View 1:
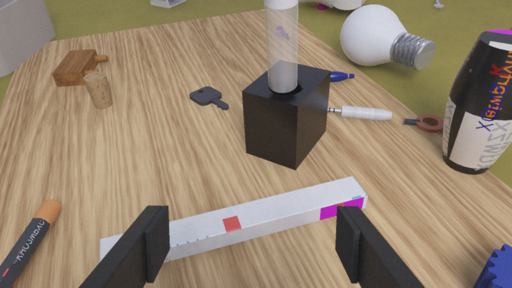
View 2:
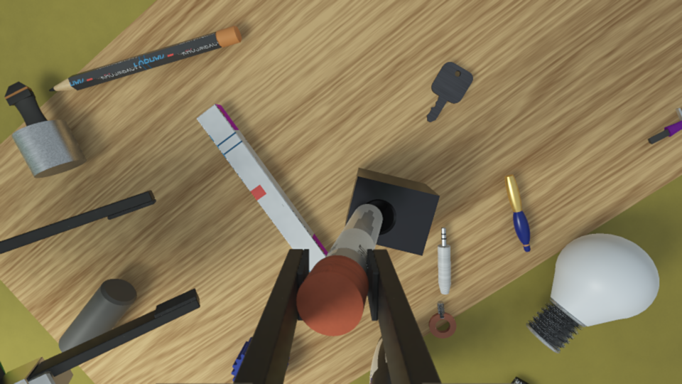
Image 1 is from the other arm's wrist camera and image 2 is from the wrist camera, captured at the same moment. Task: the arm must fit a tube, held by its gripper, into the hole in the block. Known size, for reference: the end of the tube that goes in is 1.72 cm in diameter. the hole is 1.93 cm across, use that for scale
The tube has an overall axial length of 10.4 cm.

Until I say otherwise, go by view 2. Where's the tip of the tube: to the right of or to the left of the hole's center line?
left
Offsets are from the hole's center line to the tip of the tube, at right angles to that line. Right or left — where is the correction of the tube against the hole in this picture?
Right
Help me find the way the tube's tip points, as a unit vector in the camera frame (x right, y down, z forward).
[0.18, -0.18, 0.97]
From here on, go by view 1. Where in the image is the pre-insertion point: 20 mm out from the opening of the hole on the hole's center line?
(286, 56)
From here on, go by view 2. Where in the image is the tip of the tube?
(367, 218)
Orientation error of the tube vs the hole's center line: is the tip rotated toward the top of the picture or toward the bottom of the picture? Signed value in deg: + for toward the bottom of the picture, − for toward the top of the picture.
-1
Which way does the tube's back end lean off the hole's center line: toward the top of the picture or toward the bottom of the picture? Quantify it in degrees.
1 deg down
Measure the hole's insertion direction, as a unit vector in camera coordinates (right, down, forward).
[0.06, -0.17, 0.98]
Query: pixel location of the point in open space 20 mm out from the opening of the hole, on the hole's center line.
(379, 226)
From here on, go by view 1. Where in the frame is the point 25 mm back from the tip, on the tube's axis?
(282, 48)
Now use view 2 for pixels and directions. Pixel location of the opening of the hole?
(377, 217)
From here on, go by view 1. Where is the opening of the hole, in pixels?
(285, 86)
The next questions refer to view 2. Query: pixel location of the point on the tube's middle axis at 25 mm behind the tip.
(362, 230)
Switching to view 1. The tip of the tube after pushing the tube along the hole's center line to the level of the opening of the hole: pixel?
(282, 90)
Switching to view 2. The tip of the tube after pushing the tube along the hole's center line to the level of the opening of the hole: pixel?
(367, 216)
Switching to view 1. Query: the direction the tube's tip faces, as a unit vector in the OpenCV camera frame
[0.07, 0.71, 0.70]
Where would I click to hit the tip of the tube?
(282, 85)
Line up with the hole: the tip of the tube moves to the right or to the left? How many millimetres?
2 mm right
